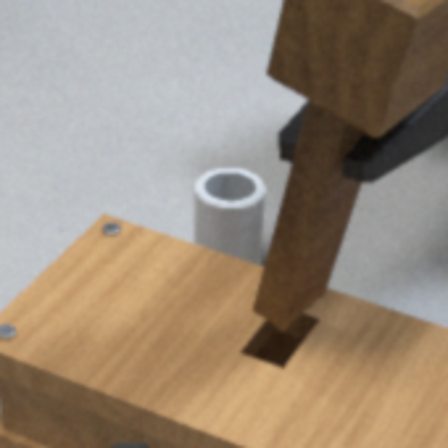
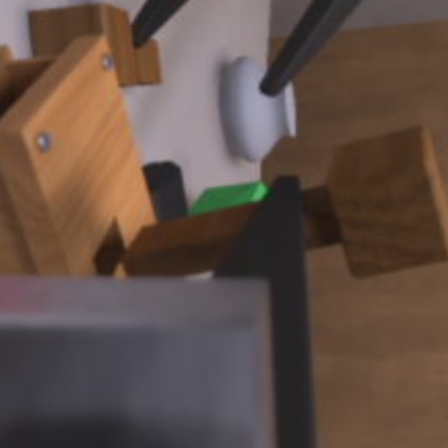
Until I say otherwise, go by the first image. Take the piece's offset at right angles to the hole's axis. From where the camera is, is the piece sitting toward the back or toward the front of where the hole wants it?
back

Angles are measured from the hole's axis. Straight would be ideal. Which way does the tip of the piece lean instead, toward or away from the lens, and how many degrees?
Away from the lens, 3°

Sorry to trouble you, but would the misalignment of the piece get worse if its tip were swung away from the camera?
Yes

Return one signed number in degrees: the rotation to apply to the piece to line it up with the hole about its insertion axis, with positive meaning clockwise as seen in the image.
-8

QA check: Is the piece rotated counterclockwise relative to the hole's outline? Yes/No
No

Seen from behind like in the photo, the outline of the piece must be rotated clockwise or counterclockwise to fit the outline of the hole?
counterclockwise

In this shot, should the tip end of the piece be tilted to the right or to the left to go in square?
It should be tilted to the right.

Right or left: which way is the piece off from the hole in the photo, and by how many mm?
Right, 1.1 mm

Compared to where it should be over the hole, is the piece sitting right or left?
right
